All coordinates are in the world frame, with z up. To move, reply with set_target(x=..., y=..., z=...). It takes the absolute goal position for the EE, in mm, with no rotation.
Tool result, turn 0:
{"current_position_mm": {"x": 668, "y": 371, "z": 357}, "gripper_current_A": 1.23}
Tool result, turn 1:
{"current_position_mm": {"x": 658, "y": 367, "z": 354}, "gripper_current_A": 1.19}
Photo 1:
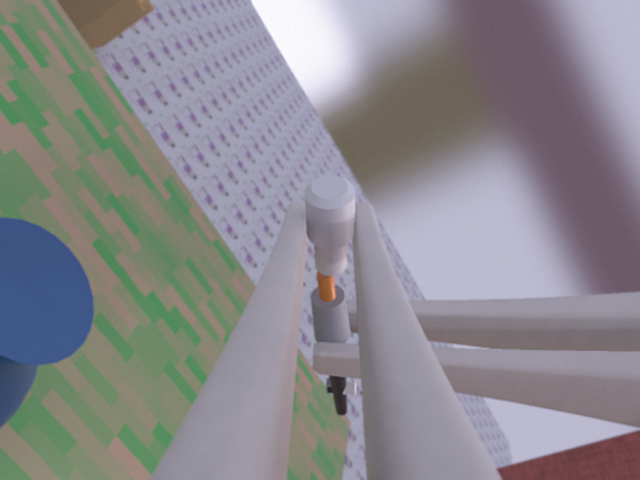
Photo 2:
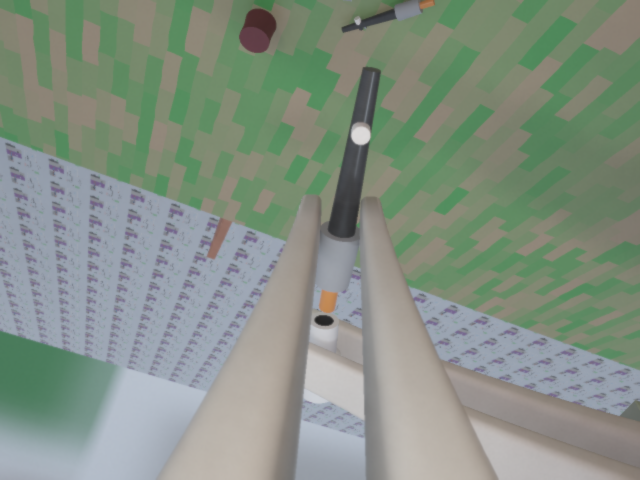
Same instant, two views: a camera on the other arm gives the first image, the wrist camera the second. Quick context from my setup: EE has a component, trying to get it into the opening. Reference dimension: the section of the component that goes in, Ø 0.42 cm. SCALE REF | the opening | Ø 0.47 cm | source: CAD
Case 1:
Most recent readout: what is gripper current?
1.19 A
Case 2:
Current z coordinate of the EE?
354
